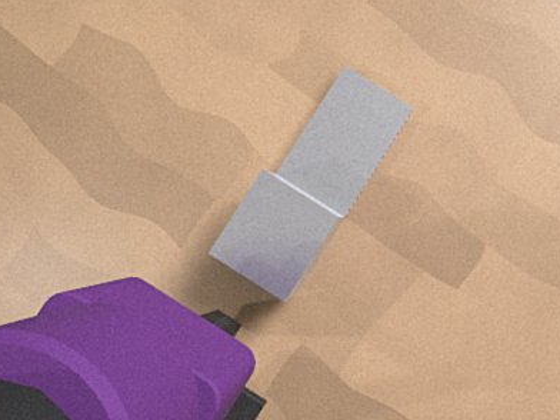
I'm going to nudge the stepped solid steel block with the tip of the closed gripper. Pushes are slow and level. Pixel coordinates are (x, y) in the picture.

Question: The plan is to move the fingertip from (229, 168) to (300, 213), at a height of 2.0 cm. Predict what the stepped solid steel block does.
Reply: It slides along with almost no turn.
